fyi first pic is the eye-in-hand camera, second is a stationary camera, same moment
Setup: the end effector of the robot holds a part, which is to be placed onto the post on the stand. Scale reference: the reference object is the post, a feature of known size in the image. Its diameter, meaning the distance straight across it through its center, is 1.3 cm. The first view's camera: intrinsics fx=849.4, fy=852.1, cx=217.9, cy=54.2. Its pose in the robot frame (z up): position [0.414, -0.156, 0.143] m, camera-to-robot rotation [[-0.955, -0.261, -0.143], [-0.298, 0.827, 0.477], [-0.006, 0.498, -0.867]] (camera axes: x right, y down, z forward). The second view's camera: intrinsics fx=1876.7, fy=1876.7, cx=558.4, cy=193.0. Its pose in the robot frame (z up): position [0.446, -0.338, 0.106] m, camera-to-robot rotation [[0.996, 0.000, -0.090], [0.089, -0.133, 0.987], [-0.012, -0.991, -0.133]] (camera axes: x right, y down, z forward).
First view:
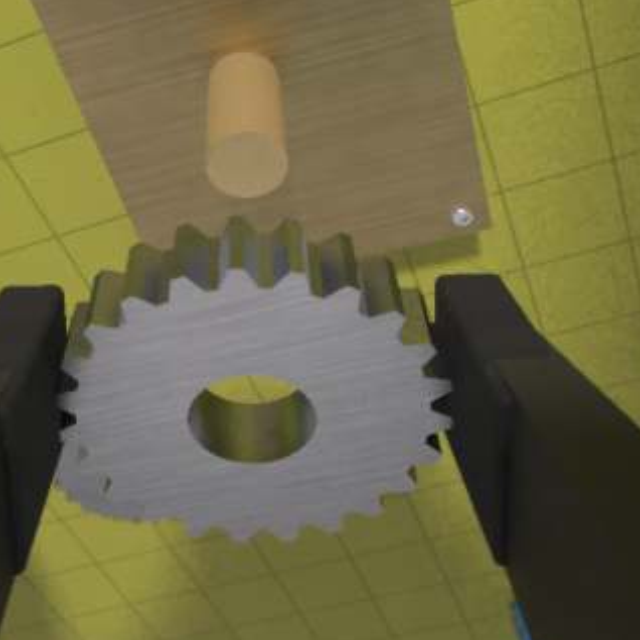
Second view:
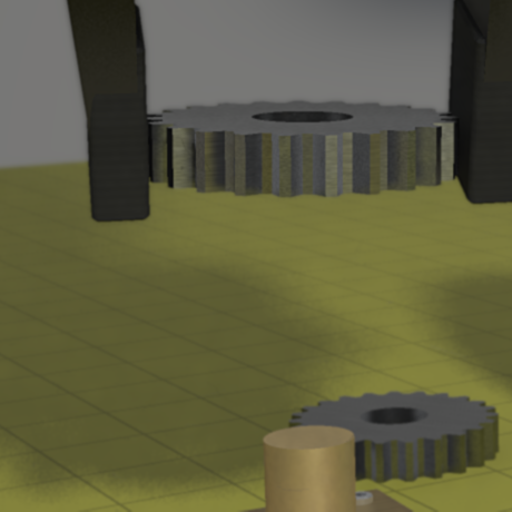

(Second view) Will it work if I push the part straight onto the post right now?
Yes. It's lined up and straight, so guide it straight on.
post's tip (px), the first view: (246, 165)
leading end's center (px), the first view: (251, 362)
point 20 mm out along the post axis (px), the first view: (250, 254)
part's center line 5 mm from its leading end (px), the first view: (251, 397)
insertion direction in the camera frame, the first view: [0.01, -0.50, 0.87]
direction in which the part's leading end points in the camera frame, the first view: [0.03, -0.48, 0.88]
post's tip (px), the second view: (308, 437)
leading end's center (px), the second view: (303, 173)
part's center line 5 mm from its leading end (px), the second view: (303, 138)
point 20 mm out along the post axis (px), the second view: (304, 300)
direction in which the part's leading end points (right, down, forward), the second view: [-0.02, 0.99, 0.15]
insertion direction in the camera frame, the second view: [0.01, 0.99, 0.13]
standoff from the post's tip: 3.82 cm
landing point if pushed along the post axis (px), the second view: (311, 437)
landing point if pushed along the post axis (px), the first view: (244, 164)
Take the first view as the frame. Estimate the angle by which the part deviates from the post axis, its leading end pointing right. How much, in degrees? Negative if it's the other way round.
1
